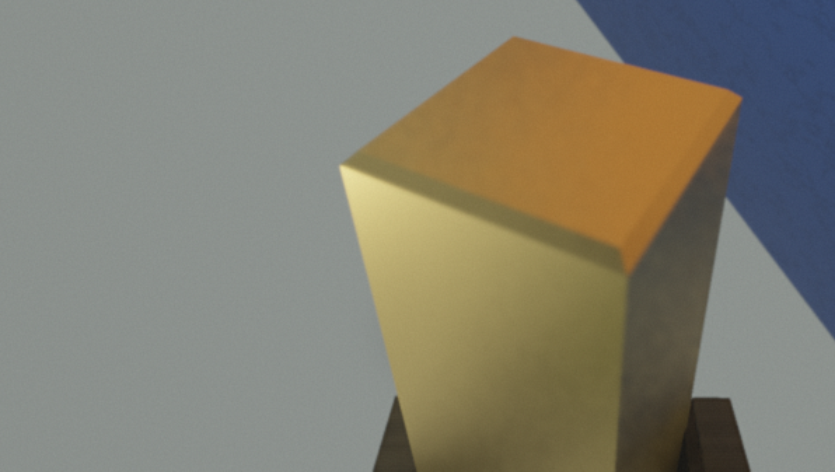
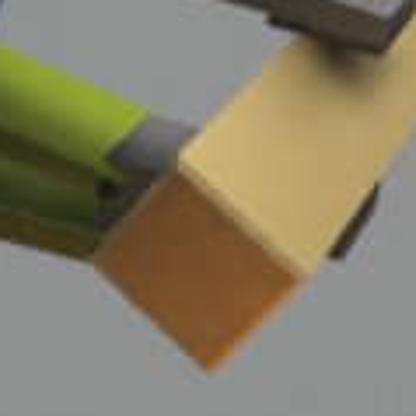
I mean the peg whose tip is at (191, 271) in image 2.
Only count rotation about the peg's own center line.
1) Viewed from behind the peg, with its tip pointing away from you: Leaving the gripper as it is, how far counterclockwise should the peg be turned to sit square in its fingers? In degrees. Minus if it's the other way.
-29

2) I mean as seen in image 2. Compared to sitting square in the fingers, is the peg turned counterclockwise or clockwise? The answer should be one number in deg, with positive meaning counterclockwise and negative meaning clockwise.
-29
